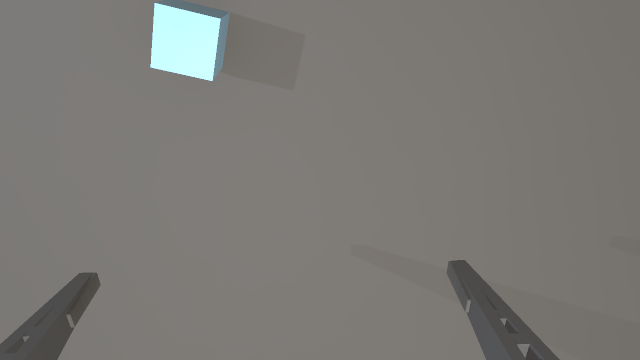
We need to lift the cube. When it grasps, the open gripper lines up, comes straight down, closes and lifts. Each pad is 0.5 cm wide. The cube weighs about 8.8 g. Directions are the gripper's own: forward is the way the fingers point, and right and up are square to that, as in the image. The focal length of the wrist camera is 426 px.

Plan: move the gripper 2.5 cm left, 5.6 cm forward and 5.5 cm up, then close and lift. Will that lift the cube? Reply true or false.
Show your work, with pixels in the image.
Open fingertips: (56, 60) and (353, 55)
Their height above the table: 1.1 cm
Way in: clear.
The fingers overlap it by 1.0 cm from their tips.
Width at the pads: 2.1 cm
Once gripped, the pads press on it about 5° from head-on.
Weight: about 8.8 g
Center of mass: (191, 38), 0.8 cm horizontally from the middle of where it's gripped
The pads can hold that.
Answer: true

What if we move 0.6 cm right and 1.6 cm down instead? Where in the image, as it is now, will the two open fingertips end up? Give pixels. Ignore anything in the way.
(130, 316) and (458, 304)
